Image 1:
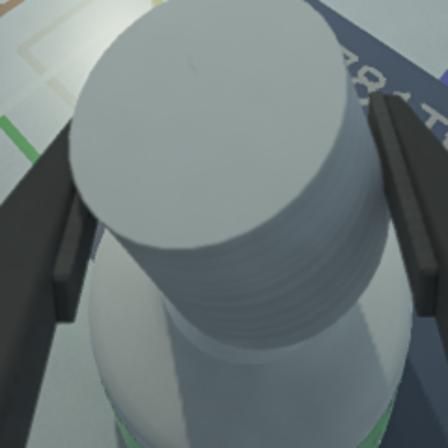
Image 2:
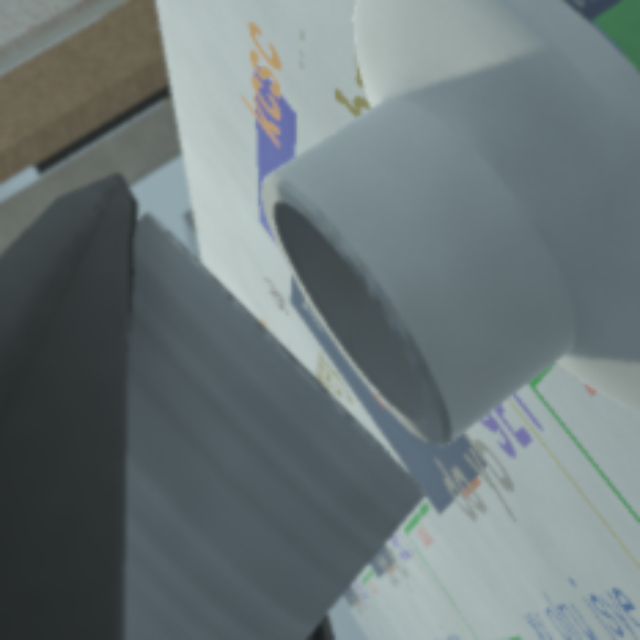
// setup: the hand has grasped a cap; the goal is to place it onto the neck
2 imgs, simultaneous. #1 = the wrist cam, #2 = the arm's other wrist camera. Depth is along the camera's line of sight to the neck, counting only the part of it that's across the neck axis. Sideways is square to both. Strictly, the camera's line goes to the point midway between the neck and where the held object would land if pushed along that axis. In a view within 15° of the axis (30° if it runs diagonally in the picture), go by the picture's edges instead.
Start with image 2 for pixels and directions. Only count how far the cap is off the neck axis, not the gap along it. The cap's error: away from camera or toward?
Toward the camera.

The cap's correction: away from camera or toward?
Away from the camera.

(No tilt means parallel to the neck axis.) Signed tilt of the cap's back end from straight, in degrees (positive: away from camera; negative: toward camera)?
+9°

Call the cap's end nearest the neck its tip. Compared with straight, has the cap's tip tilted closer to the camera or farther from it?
Closer to the camera.

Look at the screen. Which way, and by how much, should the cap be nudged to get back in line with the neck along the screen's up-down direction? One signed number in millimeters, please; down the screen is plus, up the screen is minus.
+0.8 mm

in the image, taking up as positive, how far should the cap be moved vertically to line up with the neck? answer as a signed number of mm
-0.8 mm

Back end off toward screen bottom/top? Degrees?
Toward screen bottom, 13°

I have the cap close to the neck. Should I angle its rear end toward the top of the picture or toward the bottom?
Top
